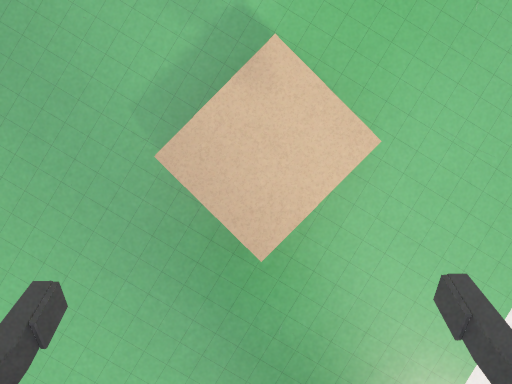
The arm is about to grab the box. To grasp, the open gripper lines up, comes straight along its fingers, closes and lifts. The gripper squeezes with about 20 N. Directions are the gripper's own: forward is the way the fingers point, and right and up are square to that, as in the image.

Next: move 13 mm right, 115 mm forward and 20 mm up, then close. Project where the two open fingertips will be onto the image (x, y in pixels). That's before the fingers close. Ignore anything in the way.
(168, 98) and (379, 96)

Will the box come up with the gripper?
No.

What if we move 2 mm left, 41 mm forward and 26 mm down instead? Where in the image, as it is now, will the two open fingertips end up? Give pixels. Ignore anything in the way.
(114, 265) and (376, 260)

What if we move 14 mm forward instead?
(81, 261) and (418, 255)

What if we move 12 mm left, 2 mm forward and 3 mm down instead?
(28, 297) and (390, 290)
